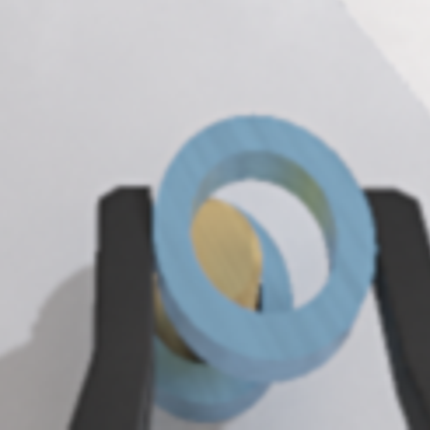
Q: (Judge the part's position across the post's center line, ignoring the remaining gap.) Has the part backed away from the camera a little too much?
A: No
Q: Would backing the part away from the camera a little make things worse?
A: No
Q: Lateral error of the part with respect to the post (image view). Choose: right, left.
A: Right
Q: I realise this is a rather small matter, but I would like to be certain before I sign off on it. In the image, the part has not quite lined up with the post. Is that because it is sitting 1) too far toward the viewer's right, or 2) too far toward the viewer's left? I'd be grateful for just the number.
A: 1
